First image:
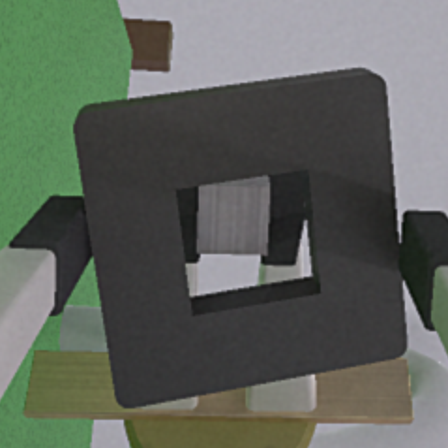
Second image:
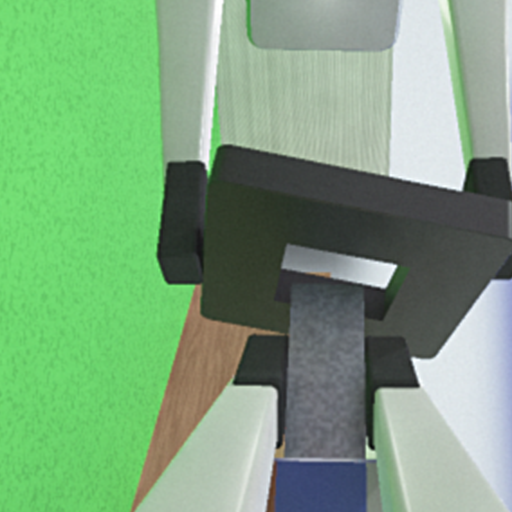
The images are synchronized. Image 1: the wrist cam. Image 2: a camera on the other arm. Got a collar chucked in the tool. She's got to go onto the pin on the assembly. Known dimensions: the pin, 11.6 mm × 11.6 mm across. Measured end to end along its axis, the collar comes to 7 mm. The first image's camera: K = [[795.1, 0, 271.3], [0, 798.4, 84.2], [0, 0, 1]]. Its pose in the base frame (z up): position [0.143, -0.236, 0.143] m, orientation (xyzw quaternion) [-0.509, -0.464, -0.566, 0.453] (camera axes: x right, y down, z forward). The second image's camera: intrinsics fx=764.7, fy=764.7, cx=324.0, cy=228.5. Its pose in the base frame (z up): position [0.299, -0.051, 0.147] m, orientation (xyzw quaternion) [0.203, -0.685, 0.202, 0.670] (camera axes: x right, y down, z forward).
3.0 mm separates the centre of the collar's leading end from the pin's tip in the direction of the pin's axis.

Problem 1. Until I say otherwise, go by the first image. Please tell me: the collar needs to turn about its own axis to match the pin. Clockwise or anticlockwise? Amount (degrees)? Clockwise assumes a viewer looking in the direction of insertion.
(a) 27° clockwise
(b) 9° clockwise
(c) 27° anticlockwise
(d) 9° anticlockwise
b
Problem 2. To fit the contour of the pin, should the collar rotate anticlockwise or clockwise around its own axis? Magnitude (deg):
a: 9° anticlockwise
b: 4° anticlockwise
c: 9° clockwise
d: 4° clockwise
c
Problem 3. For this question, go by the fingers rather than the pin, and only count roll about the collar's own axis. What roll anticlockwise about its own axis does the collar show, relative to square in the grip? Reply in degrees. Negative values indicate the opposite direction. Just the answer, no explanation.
9
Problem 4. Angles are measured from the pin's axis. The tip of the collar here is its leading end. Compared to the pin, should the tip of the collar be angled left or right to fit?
Right.
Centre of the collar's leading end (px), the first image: (244, 227)
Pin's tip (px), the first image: (233, 220)
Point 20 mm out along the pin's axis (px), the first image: (233, 268)
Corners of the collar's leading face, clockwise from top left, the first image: (74, 105), (372, 65), (395, 336), (118, 387)
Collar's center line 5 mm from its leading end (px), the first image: (248, 238)
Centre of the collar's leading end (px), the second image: (338, 285)
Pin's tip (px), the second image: (327, 301)
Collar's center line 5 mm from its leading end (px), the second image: (341, 260)
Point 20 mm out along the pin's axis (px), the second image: (328, 203)
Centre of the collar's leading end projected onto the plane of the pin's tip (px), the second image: (338, 301)
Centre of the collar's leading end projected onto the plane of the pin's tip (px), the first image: (244, 221)
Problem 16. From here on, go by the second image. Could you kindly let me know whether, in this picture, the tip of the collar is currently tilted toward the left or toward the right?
The tip is tilted toward the left.
